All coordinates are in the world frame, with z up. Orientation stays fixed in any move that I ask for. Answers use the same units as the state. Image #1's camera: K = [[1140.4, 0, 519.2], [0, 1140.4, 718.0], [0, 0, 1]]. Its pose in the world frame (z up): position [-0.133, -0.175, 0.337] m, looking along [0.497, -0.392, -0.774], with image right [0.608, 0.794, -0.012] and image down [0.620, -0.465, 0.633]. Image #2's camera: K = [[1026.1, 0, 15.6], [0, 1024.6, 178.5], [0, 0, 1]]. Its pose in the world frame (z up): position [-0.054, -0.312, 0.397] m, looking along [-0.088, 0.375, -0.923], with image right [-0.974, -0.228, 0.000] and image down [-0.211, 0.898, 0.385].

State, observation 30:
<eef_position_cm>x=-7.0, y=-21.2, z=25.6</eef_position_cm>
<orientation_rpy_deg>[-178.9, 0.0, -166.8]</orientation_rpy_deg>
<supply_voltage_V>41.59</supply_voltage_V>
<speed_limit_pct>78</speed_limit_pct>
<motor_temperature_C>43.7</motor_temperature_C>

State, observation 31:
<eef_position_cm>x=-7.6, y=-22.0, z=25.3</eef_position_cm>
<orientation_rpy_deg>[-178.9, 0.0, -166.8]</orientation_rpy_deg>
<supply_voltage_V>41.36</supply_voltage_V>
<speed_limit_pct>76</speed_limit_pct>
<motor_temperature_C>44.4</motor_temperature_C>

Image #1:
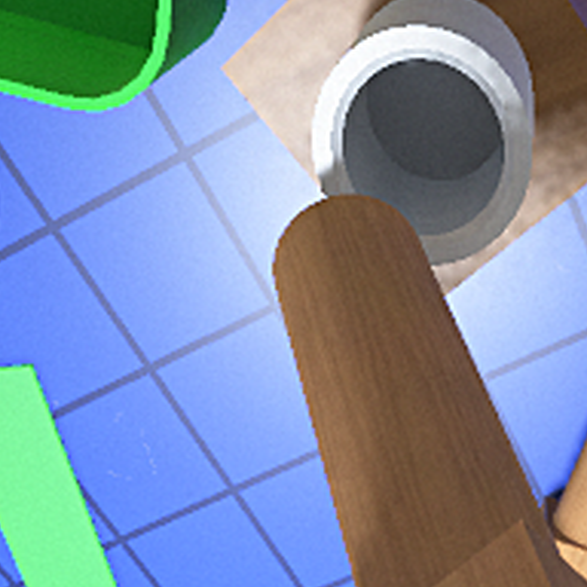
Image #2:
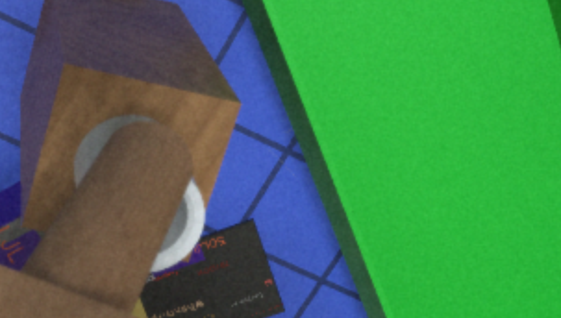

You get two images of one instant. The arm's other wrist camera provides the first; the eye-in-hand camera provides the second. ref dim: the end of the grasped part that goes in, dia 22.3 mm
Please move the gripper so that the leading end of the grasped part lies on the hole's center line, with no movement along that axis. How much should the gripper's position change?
x=-0.4, y=1.8, z=0.0
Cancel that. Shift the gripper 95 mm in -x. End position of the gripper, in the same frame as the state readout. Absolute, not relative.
x=-17.1, y=-22.0, z=25.3
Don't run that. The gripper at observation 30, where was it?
x=-7.0, y=-21.2, z=25.6
